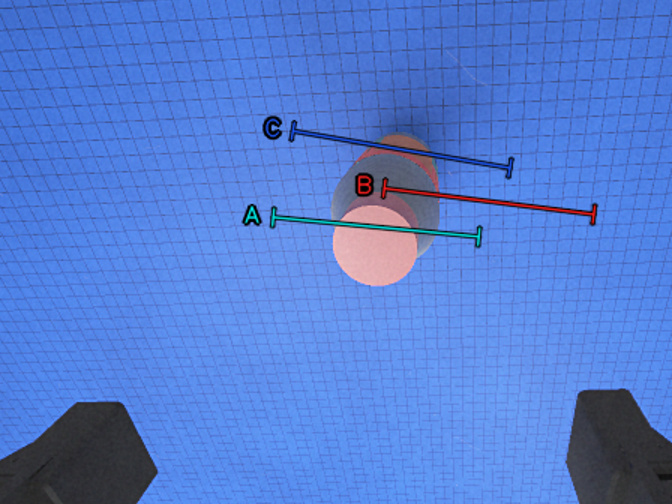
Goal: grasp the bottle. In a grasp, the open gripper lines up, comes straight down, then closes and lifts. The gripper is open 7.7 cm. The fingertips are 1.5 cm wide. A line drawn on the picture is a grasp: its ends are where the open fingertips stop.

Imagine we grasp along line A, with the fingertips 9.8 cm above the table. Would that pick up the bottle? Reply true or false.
true
